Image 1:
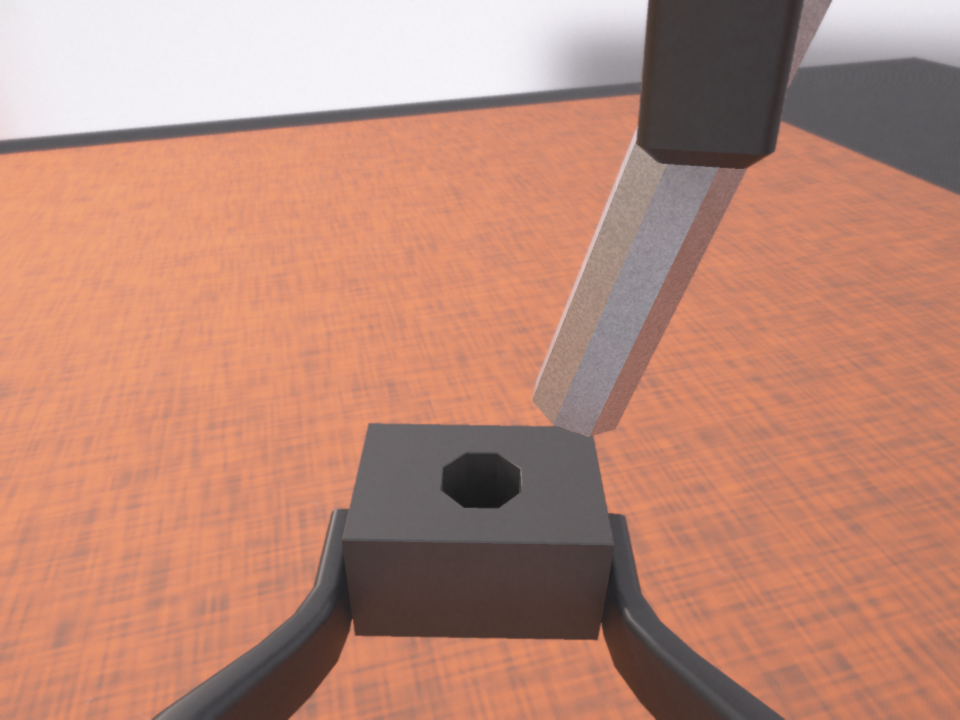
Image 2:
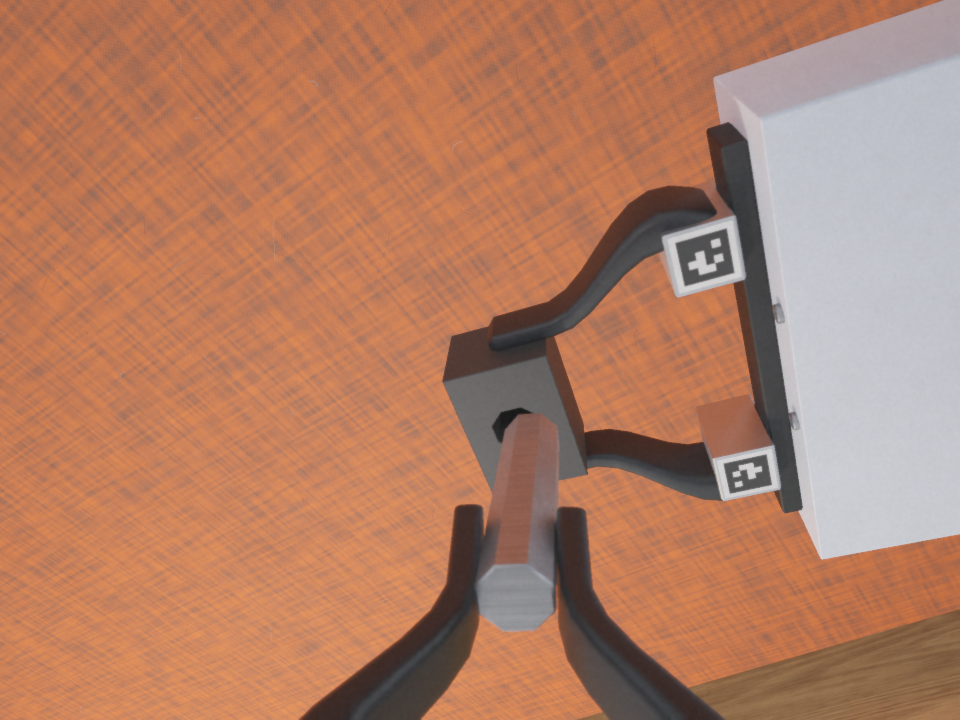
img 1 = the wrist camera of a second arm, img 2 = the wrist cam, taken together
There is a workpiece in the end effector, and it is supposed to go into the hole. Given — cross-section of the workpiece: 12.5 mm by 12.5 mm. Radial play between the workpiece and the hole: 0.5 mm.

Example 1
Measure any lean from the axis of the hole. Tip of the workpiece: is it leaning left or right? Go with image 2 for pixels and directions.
Right.

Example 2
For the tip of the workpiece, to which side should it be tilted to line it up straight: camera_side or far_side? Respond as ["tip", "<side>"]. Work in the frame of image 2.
["tip", "camera_side"]

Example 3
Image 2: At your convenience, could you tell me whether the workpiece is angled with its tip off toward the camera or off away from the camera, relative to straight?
Away

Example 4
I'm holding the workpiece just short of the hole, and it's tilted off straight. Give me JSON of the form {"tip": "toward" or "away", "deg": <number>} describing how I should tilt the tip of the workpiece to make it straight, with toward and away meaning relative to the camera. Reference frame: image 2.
{"tip": "toward", "deg": 14}

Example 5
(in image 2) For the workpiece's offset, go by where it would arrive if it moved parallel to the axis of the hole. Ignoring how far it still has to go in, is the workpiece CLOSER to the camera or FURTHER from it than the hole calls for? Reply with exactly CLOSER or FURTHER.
CLOSER

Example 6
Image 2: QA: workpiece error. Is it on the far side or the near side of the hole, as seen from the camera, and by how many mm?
Near side, 15 mm

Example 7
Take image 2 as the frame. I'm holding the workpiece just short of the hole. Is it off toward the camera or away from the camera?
It's off toward the camera.

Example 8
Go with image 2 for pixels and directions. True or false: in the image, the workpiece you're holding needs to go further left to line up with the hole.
True
